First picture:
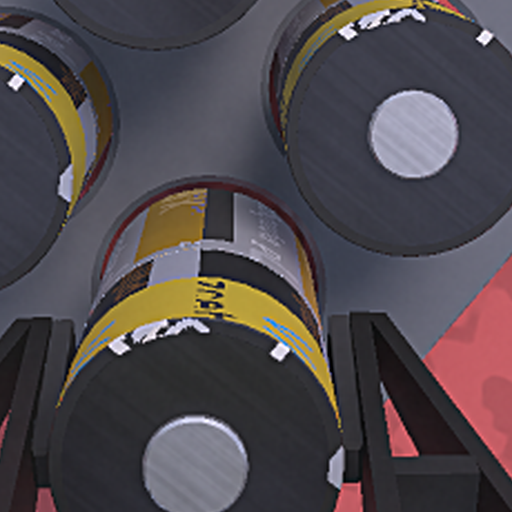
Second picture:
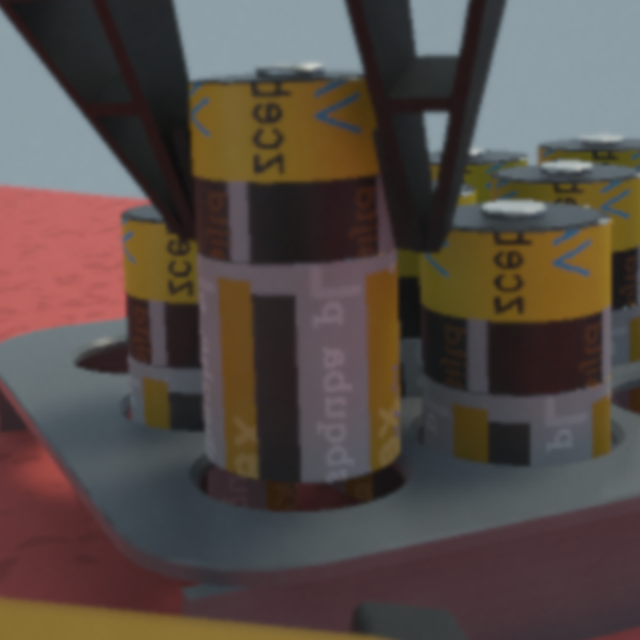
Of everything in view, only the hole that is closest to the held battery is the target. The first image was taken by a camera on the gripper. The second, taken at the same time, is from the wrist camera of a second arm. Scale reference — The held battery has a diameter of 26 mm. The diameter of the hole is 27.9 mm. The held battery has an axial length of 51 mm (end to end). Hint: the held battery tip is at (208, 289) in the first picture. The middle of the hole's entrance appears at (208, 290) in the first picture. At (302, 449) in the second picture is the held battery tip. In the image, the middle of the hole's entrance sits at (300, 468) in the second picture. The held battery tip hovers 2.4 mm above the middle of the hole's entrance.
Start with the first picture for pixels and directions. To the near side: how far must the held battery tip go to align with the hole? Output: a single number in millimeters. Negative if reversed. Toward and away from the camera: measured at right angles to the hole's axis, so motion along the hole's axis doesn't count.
-1
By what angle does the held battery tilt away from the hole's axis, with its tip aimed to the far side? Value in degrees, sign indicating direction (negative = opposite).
0.1
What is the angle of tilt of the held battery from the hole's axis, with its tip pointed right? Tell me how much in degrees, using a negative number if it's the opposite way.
-0.1
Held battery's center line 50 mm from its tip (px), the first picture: (195, 463)
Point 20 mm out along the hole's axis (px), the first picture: (204, 345)
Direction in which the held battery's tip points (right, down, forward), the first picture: [-0.01, -0.07, 1.00]
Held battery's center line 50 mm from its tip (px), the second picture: (290, 75)
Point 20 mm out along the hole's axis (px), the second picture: (295, 322)
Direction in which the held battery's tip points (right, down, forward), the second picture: [0.04, 0.99, 0.15]
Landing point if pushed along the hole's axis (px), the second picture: (303, 466)
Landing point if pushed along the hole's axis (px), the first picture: (208, 284)
